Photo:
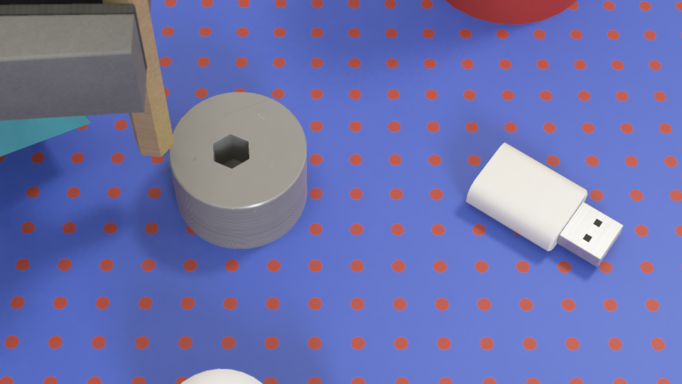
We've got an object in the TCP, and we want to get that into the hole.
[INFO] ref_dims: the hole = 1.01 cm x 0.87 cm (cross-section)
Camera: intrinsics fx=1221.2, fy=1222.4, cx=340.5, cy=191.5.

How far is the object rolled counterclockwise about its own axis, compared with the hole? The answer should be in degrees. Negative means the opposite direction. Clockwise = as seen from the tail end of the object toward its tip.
17
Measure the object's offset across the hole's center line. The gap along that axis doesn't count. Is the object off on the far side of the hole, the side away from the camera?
Yes
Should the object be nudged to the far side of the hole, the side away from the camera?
No
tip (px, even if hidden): [155, 142]
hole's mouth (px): [231, 151]
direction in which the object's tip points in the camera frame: [-0.02, 0.50, 0.86]
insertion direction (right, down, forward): [-0.02, 0.50, 0.86]
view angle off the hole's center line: 32°
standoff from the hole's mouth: 3.3 mm
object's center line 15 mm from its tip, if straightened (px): [147, 108]
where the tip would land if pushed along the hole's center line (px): [156, 149]
